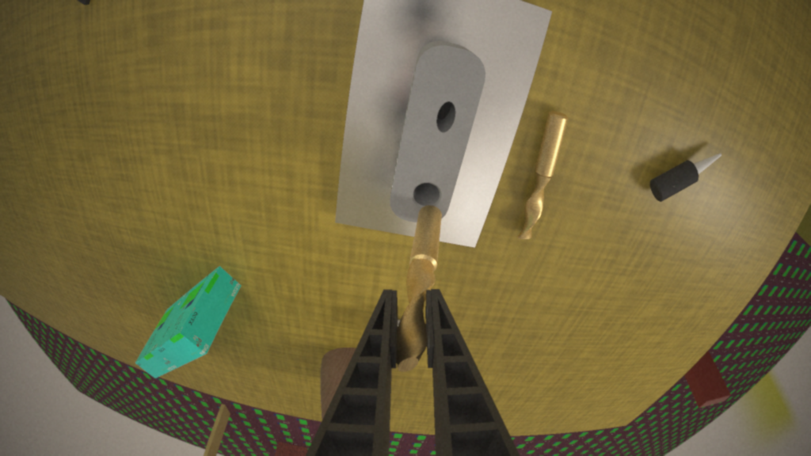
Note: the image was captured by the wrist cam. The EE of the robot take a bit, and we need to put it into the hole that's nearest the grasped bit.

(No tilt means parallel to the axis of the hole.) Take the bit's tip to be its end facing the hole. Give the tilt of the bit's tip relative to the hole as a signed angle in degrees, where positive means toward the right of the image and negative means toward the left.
+5.8°

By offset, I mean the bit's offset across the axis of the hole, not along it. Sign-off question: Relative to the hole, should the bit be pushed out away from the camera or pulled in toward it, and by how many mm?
In toward the camera, 10.7 mm

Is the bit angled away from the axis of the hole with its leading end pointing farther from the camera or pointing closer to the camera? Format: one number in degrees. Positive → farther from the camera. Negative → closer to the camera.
-3.3

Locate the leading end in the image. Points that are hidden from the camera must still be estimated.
(430, 213)

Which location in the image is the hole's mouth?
(426, 195)

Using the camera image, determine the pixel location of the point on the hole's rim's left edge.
(413, 195)

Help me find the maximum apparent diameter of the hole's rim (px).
27 px

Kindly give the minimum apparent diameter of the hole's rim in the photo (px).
23 px

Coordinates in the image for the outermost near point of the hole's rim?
(426, 183)

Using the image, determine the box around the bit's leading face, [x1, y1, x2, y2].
[421, 205, 439, 220]

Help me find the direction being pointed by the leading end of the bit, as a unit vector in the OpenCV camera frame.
[0.14, -0.61, 0.78]

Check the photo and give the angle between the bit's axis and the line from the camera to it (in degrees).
35.8°

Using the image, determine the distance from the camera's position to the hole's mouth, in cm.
18.0 cm

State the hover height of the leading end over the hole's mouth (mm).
0.7 mm

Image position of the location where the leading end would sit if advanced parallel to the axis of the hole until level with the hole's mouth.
(430, 212)

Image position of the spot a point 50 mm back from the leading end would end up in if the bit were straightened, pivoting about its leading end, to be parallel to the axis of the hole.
(432, 277)
